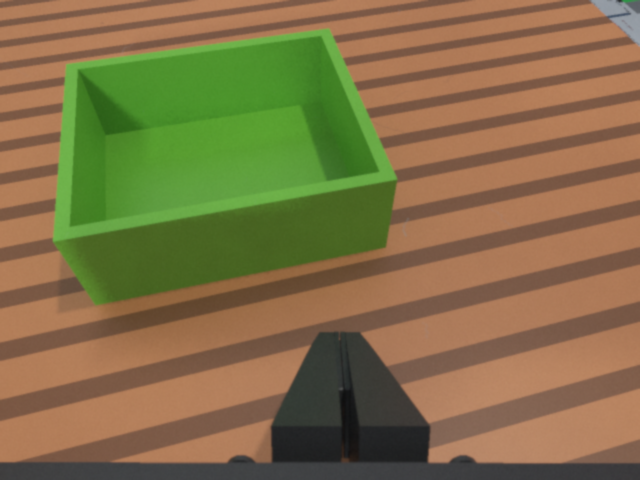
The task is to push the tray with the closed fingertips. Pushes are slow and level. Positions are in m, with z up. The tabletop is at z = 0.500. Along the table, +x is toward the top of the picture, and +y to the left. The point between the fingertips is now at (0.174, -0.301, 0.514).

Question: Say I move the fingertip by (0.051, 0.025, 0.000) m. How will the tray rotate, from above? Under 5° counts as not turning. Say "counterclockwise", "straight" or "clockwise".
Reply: straight
